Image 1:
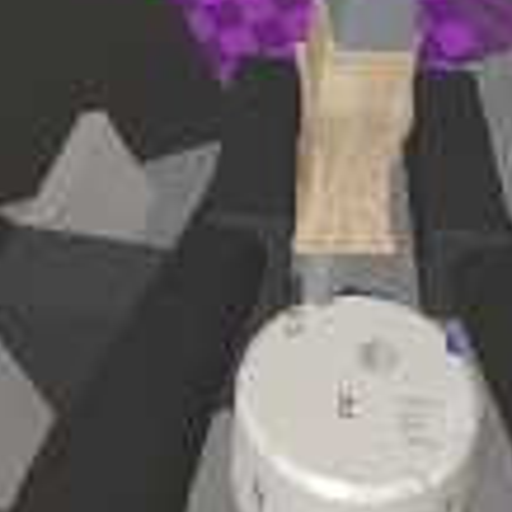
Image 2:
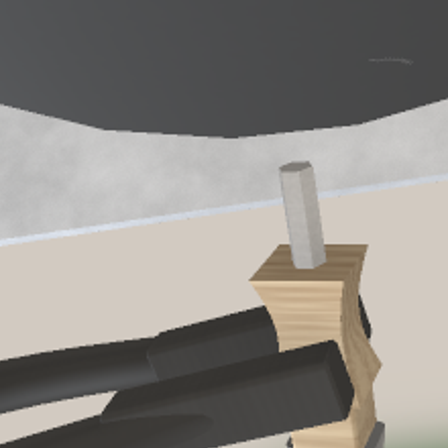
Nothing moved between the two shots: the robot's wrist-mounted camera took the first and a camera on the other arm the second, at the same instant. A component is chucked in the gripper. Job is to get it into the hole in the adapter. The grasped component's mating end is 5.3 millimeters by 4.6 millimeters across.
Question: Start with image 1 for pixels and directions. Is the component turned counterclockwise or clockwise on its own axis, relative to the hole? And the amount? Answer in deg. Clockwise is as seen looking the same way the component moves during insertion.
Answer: Hard to tell from this view: probably between 7° clockwise and 22° counterclockwise. I'd look again from closer, or from another side.
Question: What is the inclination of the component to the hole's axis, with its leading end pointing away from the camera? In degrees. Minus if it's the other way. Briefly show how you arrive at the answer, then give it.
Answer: If it were straight, the component would be seen about 43° from end-on
It's seen about 44° from end-on
Its tail end leans 44 - 43 = 1° away from the camera, so its leading end points towards the camera
Final answer: -1
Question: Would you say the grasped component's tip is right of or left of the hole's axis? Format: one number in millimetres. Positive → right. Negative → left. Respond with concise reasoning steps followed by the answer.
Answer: Leading end at (319, 293), hole at (377, 355)
Gap along the axis ≈ 12.5 mm
Pushed straight in, it lands at (312, 359)
Its miss has a component of 64.5 px left
Scale that way ≈ 7.36 px/mm
Offset = 64.5 / 7.36 = 8.8 mm
Final answer: -8.8
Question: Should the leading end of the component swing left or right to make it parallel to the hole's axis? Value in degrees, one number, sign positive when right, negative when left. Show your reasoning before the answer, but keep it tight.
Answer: Leading end at (319, 293)
30 mm back along its center line: (349, 114)
If it were straight, that would be at (339, 115)
The difference has a component of 10.2 px right
At about 8.32 px/mm, that's 10.2 / 8.32 = 1.2 mm
Its tail end leans asin(1.2 / 30) = 2° that way, so its leading end points left
Final answer: 2
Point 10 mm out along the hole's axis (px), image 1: (385, 303)
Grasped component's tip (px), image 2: (295, 166)
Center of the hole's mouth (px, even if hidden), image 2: (305, 61)
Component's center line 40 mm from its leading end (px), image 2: (331, 408)
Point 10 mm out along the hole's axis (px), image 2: (313, 132)
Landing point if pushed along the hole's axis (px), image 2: (283, 74)
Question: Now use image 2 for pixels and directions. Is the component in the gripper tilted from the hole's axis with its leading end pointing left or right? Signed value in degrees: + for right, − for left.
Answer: -1
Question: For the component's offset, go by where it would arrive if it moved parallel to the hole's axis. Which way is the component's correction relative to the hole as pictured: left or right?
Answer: Right
